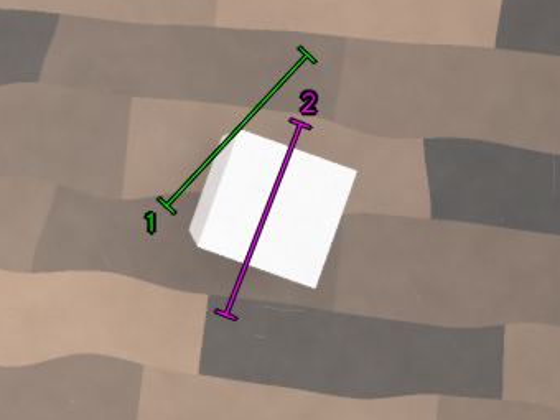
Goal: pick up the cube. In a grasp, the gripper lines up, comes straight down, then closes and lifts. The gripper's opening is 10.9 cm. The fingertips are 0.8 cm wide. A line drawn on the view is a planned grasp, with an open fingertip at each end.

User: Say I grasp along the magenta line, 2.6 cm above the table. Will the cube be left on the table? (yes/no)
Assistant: no
